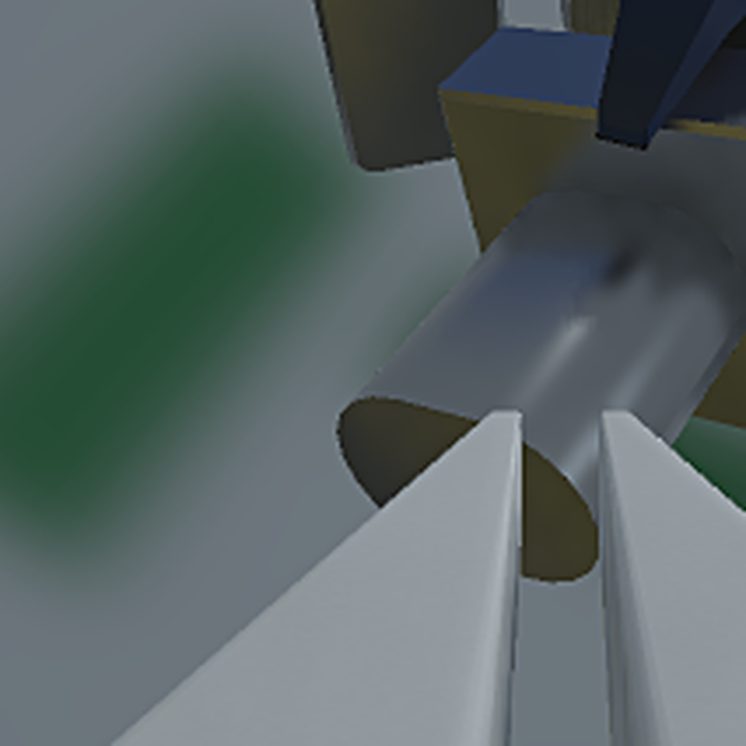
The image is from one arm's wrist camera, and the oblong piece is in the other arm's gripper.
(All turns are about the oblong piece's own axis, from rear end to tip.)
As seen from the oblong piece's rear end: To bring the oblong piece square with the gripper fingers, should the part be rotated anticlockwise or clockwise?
anticlockwise

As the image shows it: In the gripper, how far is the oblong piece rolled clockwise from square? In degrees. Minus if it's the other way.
-14

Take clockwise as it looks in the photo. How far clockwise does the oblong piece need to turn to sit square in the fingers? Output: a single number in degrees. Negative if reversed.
+14
